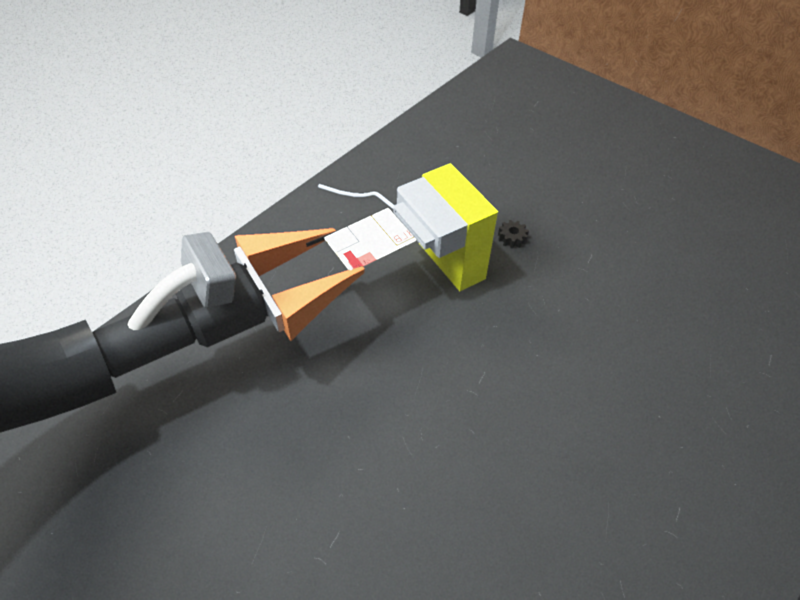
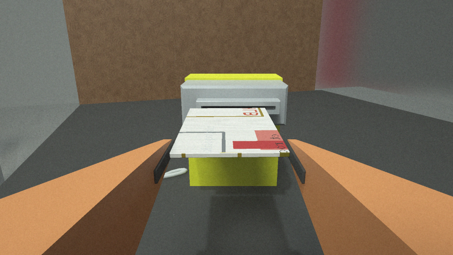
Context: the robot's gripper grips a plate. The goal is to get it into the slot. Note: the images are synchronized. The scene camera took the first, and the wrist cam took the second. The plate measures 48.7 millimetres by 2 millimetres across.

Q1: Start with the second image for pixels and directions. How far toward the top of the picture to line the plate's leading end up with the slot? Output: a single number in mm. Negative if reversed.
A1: 0

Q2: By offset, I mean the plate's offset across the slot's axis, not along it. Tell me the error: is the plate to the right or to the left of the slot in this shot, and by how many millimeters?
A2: To the left, 7 millimeters

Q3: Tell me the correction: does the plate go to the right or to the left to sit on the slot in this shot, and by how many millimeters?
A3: To the right, 7 millimeters

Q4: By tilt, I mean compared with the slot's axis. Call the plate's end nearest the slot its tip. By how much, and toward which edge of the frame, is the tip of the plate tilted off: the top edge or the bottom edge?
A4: 2° toward the top edge

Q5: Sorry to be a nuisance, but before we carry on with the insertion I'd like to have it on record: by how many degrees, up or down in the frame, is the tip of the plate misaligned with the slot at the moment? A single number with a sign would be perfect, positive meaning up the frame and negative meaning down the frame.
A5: +2°

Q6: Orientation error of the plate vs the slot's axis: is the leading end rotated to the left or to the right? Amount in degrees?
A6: Left, 1°

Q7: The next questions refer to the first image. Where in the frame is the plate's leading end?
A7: [402, 224]

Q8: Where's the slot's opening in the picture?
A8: [408, 227]

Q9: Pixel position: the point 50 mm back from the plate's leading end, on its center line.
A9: [355, 246]

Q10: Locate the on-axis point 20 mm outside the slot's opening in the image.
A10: [390, 235]

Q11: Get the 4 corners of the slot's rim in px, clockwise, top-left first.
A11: [395, 210], [423, 243], [423, 245], [395, 212]

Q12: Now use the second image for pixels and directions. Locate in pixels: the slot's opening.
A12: [238, 108]

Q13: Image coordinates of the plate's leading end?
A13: [227, 109]

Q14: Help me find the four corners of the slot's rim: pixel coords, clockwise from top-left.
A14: [200, 106], [275, 106], [275, 110], [201, 110]

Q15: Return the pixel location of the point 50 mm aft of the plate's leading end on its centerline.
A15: [229, 137]

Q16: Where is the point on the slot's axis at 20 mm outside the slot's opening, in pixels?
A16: [239, 115]

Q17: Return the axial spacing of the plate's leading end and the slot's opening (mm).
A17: 3 mm

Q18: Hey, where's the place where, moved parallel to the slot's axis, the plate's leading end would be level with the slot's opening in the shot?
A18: [227, 108]

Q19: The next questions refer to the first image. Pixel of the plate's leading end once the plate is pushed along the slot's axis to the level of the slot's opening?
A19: [404, 223]

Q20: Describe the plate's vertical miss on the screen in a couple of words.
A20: Too far up

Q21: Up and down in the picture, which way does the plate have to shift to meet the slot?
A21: Down
